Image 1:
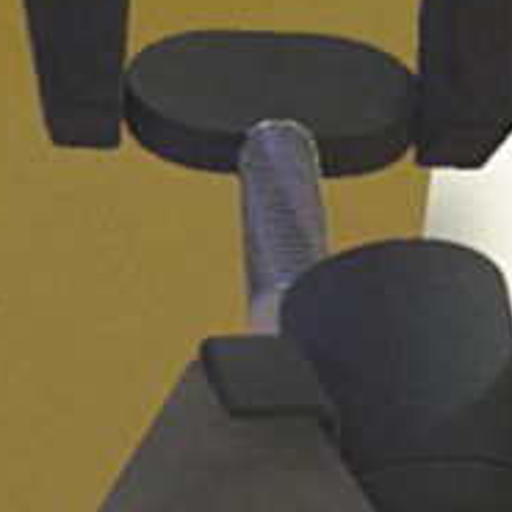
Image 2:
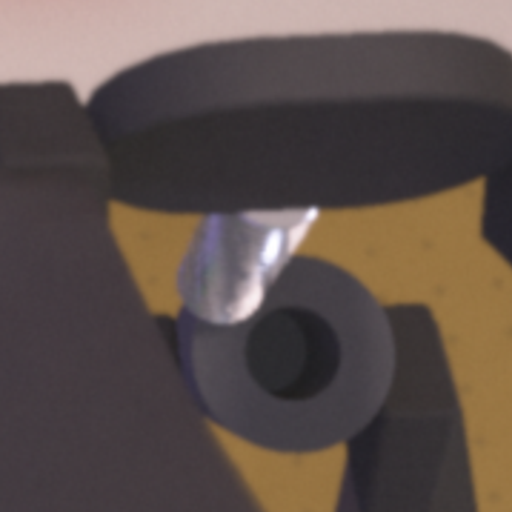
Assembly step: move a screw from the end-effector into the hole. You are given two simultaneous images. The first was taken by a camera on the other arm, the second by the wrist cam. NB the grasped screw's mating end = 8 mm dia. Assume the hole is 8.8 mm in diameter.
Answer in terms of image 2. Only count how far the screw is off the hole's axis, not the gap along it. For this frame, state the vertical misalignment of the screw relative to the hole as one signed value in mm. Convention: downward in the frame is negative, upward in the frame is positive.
+6.3 mm

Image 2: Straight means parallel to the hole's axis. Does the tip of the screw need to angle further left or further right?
Further right

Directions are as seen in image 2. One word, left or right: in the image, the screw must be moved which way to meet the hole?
right

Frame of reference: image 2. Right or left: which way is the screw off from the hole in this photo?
It's off to the left.

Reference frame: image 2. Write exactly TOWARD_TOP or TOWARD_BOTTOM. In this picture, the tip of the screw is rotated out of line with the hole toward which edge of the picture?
TOWARD_BOTTOM
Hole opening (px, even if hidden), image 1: (391, 307)
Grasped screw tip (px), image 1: (293, 320)
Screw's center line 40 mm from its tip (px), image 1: (269, 83)
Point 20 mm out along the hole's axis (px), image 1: (363, 124)
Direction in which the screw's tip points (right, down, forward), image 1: [-0.06, 0.67, -0.74]
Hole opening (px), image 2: (292, 353)
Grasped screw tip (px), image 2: (219, 284)
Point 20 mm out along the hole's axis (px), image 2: (333, 358)
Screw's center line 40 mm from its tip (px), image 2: (311, 111)
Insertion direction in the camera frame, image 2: [0.09, 0.09, 0.99]
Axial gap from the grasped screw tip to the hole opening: 3.4 mm
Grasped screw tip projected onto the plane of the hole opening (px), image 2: (214, 285)
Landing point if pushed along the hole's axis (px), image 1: (297, 352)
